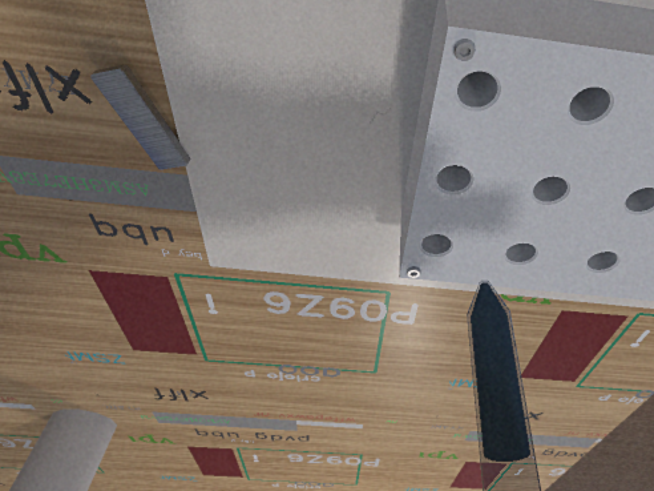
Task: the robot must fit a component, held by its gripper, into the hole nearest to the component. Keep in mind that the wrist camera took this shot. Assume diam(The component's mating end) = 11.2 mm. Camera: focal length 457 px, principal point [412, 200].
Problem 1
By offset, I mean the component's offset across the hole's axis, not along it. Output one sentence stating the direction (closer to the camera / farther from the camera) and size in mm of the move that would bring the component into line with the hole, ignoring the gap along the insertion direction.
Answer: Move it 1.2 mm closer to the camera.

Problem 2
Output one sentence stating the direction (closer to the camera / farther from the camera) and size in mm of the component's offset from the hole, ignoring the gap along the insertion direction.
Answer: The component is 1.2 mm farther from the camera.

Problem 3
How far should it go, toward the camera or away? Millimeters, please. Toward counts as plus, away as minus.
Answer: +1.2 mm

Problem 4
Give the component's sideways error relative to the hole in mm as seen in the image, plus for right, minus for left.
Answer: +5.7 mm

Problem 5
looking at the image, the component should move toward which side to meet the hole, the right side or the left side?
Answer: the left side
